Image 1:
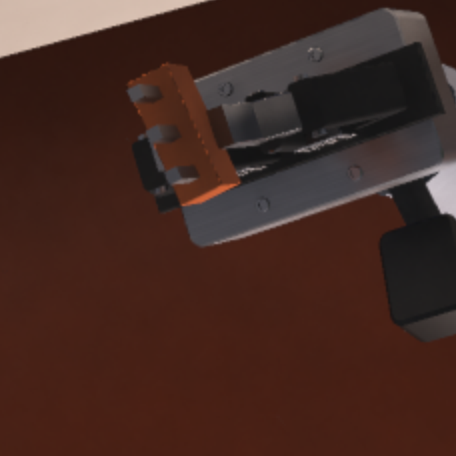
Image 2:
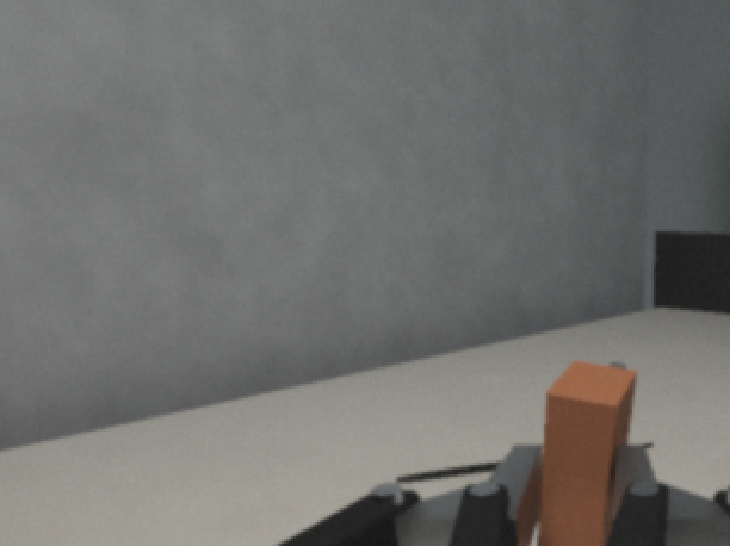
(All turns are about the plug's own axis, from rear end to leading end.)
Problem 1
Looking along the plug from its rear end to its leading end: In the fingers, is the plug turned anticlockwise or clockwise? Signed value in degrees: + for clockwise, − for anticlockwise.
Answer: 7
